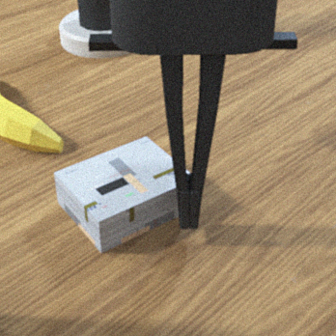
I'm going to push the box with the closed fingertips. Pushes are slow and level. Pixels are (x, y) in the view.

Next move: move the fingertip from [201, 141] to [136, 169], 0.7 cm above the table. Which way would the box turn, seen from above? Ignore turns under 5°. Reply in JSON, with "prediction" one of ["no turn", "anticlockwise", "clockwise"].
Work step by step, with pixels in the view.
In the view, it goes mostly left.
The center of mass is at [125, 190]. Projected to the push's height, it's at [125, 197].
The push's line passes above the center of mass.
Pushing left, above the center of mass, turns it counterclockwise.
Answer: {"prediction": "anticlockwise"}
